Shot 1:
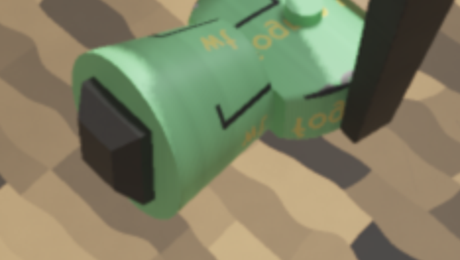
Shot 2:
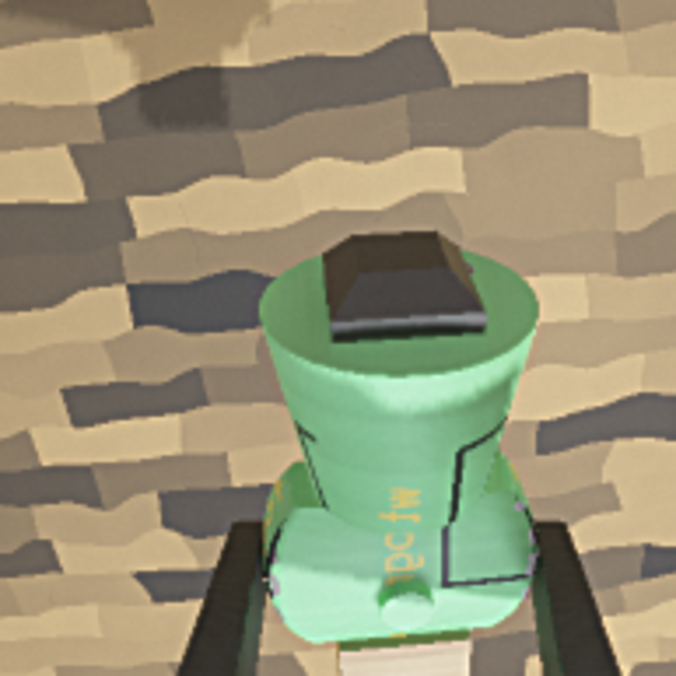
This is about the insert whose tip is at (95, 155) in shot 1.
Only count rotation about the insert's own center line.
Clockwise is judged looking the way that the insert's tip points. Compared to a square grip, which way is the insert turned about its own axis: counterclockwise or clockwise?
Clockwise
